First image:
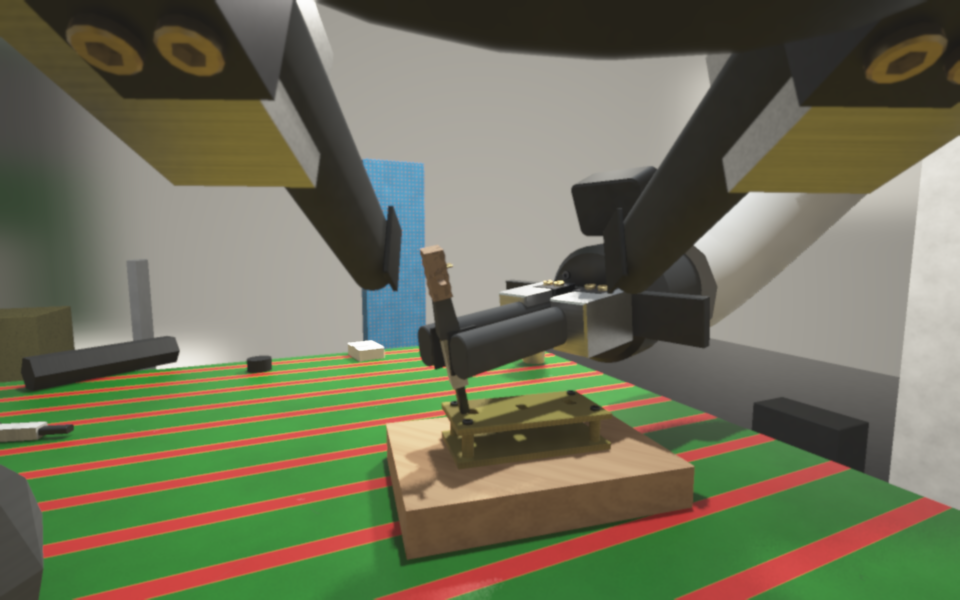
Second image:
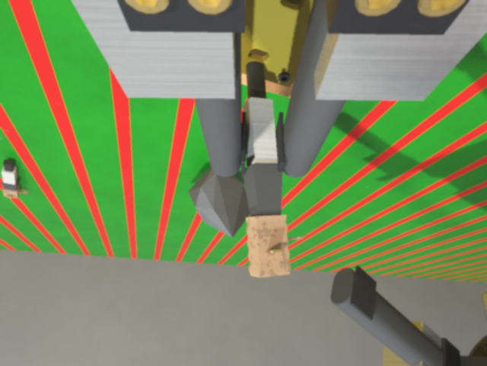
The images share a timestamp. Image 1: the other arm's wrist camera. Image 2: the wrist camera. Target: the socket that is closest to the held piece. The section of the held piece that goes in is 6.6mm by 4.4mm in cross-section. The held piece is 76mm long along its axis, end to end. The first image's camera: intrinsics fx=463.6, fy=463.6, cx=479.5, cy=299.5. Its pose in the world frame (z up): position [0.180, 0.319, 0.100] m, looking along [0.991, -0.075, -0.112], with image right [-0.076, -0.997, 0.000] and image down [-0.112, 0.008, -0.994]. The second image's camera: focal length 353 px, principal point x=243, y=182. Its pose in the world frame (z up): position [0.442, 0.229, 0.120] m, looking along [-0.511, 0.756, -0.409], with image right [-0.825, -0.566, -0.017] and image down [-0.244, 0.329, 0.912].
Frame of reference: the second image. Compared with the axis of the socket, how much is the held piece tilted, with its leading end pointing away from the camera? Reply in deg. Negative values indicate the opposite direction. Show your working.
If it were straight, the held piece would be seen about 47° from end-on
It's seen about 63° from end-on
Its back end leans 63 - 47 = 16° away from the camera, so its leading end points towards the camera
Answer: -16

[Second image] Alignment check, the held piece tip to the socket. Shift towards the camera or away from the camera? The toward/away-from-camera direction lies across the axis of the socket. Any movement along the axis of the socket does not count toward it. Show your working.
The second image: leading end at x=254, y=64, socket at x=258, y=56
The first image: leading end at x=464, y=410, socket at x=472, y=411
Let g be the gap along the axis, d the offset away from the second image's camera, and s the offset to the right in the second image
s ≈ -1.5 mm
In the second image it looks 3.0 mm out along the axis: 0.72 g + 0.69 d + 0.01 s = 3.0
In the first image it looks 0.6 mm out along the axis: 0.94 g - 0.22 d - 0.26 s = 0.6
Solving: g = 1.0 mm, d = 3.3 mm
Answer: towards

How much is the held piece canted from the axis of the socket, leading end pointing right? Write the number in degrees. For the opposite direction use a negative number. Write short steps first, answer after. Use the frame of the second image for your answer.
Leading end at x=254, y=64
50 mm back along its center line: x=264, y=199
If it were straight, that would be at x=254, y=189
The difference has a component of 10.7 px right
At about 3.03 px/mm, that's 10.7 / 3.03 = 3.5 mm
Its back end leans asin(3.5 / 50) = 4° that way, so its leading end points left
Answer: -4

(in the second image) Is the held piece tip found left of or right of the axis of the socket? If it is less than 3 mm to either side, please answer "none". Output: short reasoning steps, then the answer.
Leading end at x=254, y=64, socket at x=258, y=56
Gap along the axis ≈ 1.0 mm
Pushed straight in, it lands at x=254, y=62
Its miss has a component of 4.1 px left
Scale that way ≈ 2.74 px/mm
Offset = 4.1 / 2.74 = 1.5 mm
Answer: none

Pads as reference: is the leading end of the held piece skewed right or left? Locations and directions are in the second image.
left

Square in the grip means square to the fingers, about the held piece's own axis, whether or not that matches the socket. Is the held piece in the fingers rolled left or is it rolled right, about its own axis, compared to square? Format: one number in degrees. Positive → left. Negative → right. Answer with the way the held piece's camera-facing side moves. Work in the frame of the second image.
-24

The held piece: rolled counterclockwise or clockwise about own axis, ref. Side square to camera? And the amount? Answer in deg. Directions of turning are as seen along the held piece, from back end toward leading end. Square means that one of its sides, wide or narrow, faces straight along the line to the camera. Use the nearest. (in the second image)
28 deg clockwise

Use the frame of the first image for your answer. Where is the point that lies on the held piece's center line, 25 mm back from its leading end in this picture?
x=454, y=361

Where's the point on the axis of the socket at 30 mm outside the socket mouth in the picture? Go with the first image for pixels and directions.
x=472, y=346

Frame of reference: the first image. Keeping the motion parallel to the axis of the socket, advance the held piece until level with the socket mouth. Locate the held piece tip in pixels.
x=464, y=412

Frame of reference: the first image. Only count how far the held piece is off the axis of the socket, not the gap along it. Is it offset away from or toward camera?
Toward

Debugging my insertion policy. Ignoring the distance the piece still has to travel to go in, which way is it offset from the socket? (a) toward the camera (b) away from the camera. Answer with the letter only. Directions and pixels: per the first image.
a
